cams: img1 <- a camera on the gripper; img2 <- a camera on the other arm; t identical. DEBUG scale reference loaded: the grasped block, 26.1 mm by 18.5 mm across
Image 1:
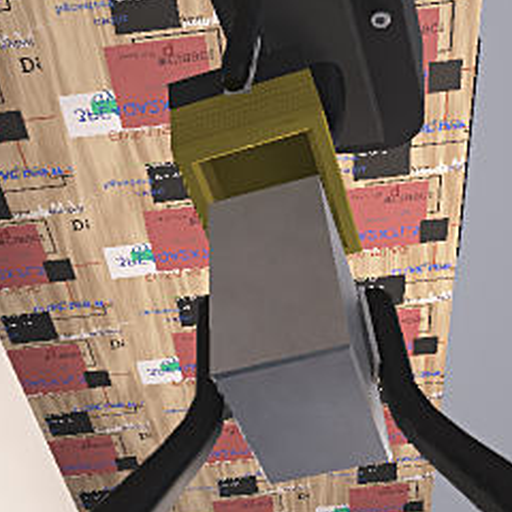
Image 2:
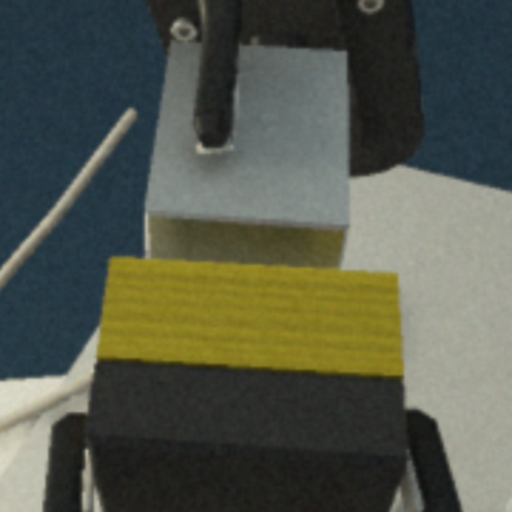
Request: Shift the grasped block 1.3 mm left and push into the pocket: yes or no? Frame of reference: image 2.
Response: No. That move goes the wrong way. Tilt the grasped block's back end 3° towards the camera, pivoting on its leading end. Move the grasped block 1.3 mm right. Then guide it straight in.
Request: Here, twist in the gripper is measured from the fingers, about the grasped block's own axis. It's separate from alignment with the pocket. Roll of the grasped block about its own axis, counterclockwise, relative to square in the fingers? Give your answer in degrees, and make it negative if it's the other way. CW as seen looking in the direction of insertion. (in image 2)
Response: 16
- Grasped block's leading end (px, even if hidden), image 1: (284, 243)
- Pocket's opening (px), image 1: (272, 207)
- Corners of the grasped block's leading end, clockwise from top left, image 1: (212, 203), (315, 175), (351, 280), (256, 303)
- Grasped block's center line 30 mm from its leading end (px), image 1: (303, 394)
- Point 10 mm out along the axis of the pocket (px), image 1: (281, 246)
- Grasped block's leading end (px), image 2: (242, 264)
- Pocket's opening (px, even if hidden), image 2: (249, 320)
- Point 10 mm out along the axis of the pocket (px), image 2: (252, 256)
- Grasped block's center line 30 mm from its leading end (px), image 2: (253, 108)
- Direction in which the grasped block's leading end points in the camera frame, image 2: [-0.11, 0.73, -0.68]
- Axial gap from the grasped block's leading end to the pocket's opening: 8.2 mm
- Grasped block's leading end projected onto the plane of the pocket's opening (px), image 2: (239, 318)
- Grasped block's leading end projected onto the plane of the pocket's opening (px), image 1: (277, 211)
